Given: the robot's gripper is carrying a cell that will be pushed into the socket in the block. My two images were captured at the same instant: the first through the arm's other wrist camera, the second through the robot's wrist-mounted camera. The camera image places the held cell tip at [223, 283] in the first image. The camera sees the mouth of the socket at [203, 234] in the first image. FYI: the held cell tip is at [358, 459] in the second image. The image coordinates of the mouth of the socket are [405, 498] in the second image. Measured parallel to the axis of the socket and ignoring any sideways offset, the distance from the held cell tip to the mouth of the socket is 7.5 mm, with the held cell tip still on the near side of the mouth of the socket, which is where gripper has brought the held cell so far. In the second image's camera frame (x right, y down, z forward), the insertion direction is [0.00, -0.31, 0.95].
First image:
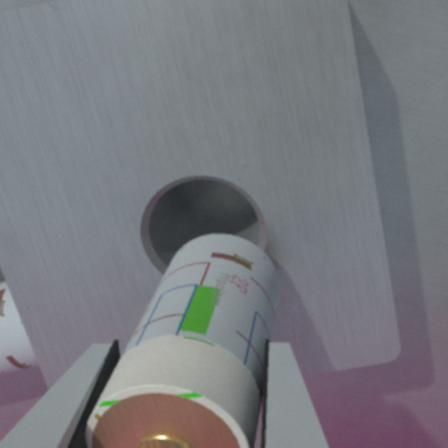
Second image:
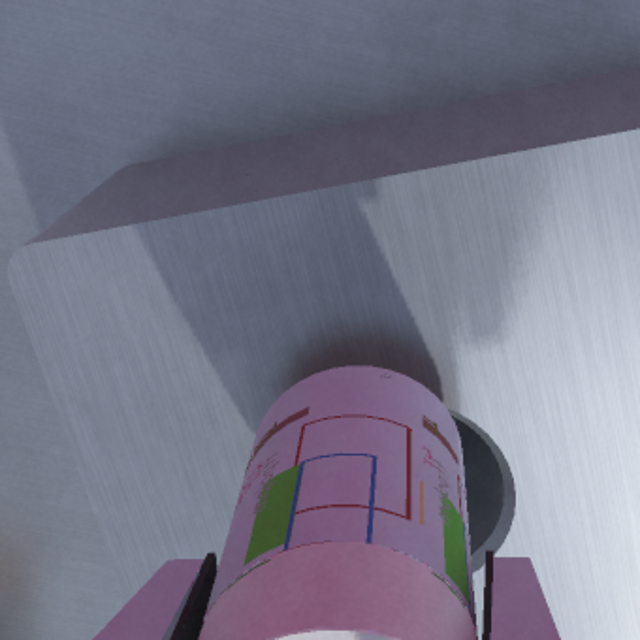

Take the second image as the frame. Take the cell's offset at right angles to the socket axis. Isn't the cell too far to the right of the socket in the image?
No
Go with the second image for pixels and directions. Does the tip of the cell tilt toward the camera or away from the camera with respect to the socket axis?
away
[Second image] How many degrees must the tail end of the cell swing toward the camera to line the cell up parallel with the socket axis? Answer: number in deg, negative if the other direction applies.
-2
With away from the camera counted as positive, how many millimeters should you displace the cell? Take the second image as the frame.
10.6 mm
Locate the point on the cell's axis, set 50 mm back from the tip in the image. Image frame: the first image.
[180, 412]
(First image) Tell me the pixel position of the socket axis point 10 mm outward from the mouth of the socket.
[199, 250]
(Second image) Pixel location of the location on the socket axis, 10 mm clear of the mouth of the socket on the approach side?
[399, 534]
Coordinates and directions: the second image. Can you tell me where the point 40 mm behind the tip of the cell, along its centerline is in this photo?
[342, 627]
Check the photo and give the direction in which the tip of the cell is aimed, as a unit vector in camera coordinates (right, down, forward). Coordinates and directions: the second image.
[-0.09, -0.30, 0.95]
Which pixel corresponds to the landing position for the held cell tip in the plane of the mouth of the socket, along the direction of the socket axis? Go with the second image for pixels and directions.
[364, 434]
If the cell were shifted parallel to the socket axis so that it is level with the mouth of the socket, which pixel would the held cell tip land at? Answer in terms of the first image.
[225, 270]
